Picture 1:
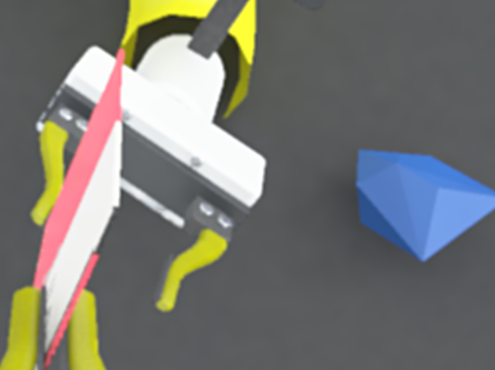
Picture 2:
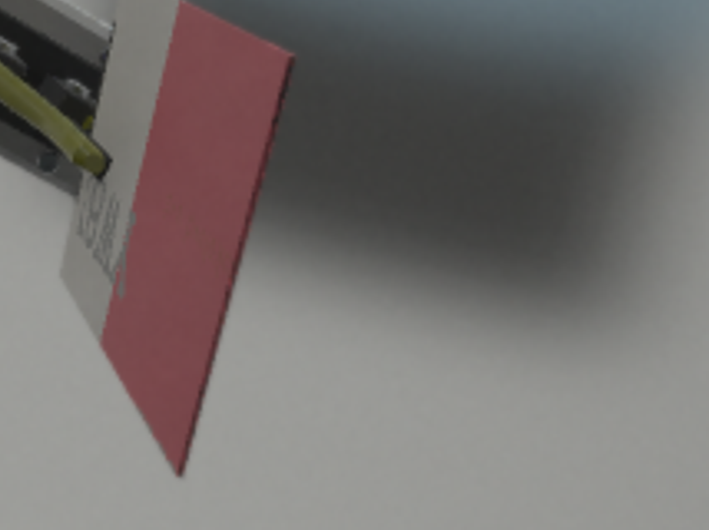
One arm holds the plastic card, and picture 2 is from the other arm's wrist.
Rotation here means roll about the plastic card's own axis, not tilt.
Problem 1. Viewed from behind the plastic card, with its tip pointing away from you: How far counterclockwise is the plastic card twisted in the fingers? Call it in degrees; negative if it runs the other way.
-20.3
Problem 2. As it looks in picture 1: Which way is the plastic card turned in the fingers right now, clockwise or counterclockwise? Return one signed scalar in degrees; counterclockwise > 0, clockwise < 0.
-20.3
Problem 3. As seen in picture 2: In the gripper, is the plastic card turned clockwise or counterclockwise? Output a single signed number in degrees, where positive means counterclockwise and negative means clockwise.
20.3
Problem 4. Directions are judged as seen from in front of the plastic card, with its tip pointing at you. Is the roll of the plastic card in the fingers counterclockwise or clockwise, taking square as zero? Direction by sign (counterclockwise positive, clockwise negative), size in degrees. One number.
20.3
